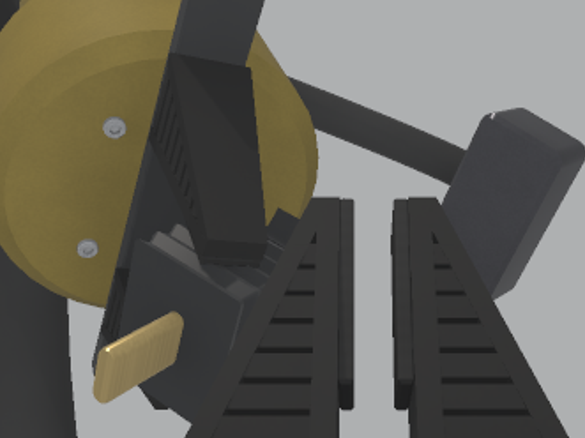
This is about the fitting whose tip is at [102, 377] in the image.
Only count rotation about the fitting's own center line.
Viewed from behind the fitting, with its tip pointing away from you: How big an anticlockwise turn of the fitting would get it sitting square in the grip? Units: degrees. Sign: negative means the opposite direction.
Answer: 4
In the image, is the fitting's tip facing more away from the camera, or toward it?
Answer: Toward
